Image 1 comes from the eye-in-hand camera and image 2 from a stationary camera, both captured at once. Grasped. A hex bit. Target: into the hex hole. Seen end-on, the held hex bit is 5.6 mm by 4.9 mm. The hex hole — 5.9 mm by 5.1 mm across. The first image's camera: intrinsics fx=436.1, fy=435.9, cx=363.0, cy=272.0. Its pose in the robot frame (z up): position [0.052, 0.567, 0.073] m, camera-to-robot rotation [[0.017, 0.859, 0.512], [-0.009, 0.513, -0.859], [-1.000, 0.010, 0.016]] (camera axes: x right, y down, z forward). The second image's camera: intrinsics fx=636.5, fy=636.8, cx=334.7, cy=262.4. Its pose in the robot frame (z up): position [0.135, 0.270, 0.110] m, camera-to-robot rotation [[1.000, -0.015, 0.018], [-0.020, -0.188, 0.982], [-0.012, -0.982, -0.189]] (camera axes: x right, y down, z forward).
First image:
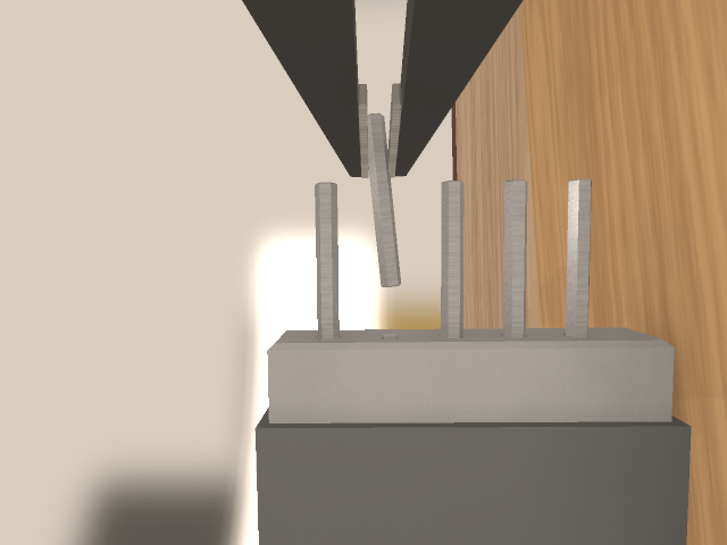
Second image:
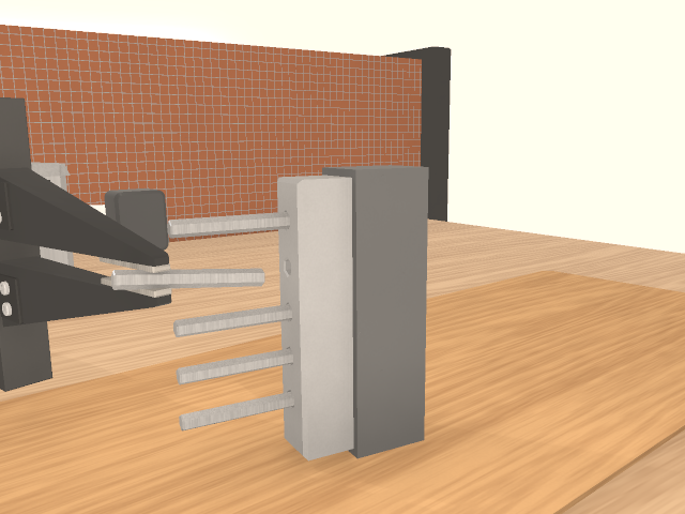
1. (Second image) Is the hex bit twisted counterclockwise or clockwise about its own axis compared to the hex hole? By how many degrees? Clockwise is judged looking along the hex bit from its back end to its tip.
Unclear from this view: probably between 15° clockwise and 14° counterclockwise. I'd look again from closer, or from another side.
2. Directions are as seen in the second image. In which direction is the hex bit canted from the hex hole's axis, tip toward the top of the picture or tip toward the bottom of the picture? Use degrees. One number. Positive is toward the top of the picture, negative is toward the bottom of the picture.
-5
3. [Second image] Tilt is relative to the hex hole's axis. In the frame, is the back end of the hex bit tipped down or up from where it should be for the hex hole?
up
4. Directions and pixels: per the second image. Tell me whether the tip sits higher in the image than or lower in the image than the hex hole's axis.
Lower
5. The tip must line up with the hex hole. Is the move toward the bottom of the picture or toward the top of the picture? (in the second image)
Up
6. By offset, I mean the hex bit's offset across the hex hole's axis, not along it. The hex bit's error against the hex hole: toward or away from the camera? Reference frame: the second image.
Toward
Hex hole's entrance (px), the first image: (390, 336)
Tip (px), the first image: (391, 286)
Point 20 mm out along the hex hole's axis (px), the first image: (389, 257)
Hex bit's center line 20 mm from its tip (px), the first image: (383, 212)
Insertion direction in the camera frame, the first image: [0.01, 1.00, 0.07]
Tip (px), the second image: (262, 277)
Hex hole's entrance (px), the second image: (287, 267)
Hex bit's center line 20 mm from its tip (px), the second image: (200, 278)
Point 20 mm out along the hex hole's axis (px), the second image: (230, 273)
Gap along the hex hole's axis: 12.0 mm
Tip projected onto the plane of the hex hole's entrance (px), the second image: (297, 273)
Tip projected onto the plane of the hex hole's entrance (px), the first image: (391, 330)
